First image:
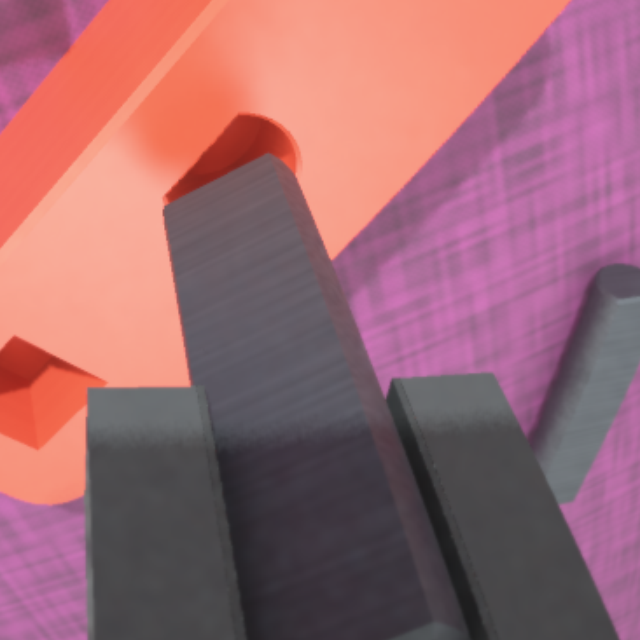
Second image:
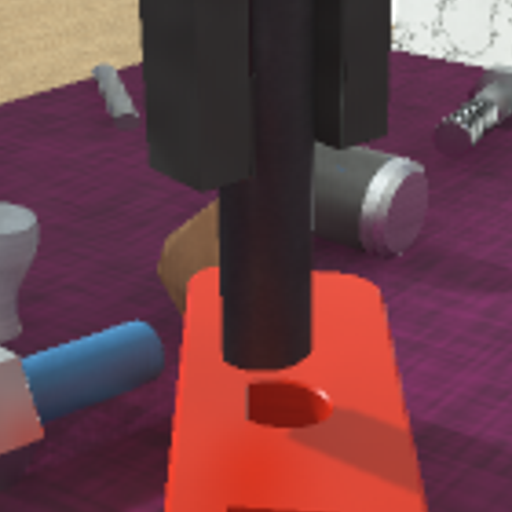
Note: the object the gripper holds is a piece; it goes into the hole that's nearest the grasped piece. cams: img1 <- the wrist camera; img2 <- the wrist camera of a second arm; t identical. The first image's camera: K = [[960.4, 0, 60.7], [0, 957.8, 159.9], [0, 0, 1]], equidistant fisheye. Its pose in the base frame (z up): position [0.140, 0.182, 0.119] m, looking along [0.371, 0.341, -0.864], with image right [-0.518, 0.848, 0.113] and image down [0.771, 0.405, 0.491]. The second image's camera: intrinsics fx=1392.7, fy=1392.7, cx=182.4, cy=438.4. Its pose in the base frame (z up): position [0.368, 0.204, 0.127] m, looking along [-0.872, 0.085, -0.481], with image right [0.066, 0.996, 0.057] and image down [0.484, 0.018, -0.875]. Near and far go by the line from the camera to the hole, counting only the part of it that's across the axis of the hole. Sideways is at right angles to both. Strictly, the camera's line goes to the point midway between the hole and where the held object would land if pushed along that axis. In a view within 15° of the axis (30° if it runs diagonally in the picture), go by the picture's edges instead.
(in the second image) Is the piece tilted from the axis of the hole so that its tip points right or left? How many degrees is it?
Right, 5.4°

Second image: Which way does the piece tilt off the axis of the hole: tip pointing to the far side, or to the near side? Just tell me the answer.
Far side

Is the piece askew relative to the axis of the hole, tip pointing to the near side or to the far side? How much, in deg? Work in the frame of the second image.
Far side, 3.7°

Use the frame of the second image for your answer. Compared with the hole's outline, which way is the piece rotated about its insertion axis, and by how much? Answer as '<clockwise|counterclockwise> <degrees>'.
clockwise 21.2

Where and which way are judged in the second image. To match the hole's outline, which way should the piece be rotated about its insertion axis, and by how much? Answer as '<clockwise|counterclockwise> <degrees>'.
counterclockwise 21.2
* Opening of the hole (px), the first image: (232, 178)
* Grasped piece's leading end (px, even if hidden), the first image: (232, 206)
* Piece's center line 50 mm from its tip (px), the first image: (334, 590)
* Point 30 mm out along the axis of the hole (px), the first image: (315, 342)
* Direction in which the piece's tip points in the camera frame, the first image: [0.00, -0.48, 0.88]
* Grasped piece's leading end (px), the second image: (263, 350)
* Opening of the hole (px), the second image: (279, 402)
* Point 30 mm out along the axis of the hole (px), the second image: (297, 223)
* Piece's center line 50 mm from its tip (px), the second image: (258, 28)
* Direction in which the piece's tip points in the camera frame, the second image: [0.04, 0.85, 0.53]
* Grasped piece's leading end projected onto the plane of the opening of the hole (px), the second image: (258, 400)
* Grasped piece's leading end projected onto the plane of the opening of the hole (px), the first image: (212, 165)
